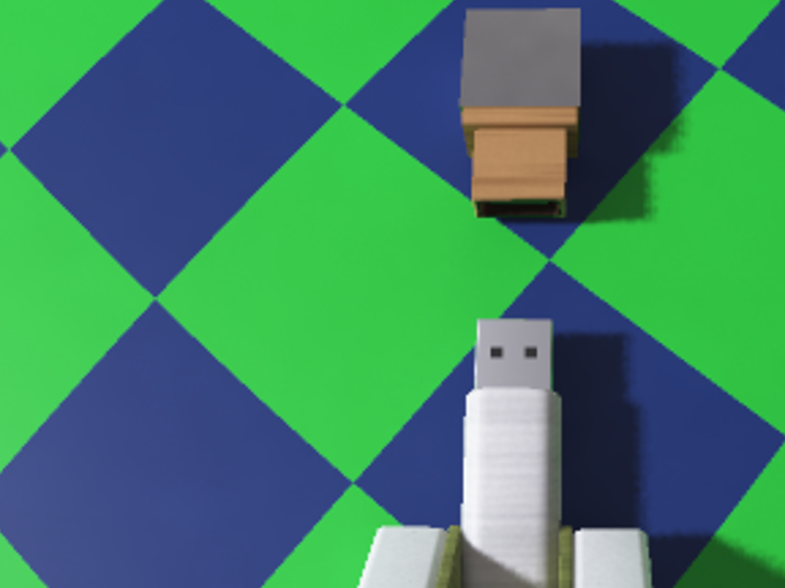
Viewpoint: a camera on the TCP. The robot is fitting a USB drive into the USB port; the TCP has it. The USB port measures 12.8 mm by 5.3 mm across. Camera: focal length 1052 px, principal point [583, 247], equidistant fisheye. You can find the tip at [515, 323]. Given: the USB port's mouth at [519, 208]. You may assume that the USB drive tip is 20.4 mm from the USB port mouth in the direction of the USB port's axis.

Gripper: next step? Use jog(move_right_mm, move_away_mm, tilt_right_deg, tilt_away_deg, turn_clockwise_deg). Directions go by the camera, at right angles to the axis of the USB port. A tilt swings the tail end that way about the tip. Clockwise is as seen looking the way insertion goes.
jog(0.1, 0.0, 0, 0, 0)

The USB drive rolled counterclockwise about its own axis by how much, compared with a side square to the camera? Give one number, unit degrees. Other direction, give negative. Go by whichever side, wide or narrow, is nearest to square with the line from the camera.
+4
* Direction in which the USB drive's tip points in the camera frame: [0.00, -0.92, 0.40]
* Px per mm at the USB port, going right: 6.0
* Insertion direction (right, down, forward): [0.00, -0.92, 0.40]
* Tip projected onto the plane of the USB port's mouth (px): [518, 208]
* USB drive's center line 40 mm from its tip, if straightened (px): [510, 573]
